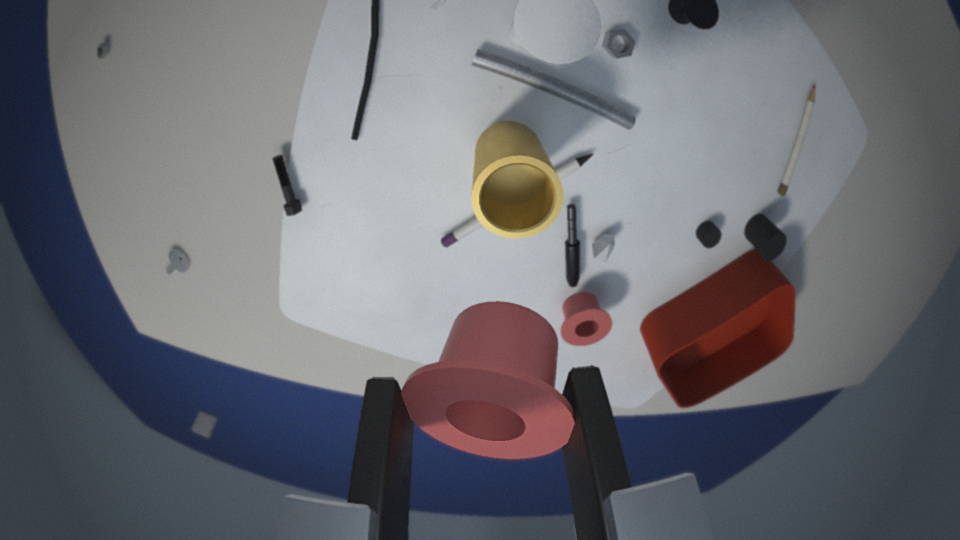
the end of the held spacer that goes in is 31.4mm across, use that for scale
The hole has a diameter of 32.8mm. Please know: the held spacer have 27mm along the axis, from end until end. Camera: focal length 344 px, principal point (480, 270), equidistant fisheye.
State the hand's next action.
Tilt the held spacer's rear end 12° right and 3° away from the camera, pivoting on its leading end. Move the held spacer 10.5 mm right and 8.1 mm toward the camera. Then slide it straight in.
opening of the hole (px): (517, 199)
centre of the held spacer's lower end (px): (504, 342)
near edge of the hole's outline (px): (514, 165)
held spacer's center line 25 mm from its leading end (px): (486, 416)
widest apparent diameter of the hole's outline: 73 px
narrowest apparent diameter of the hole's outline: 65 px
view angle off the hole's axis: 26°
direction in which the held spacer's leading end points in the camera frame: [0.22, -0.57, 0.79]
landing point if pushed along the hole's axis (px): (496, 218)
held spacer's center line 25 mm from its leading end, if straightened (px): (507, 419)
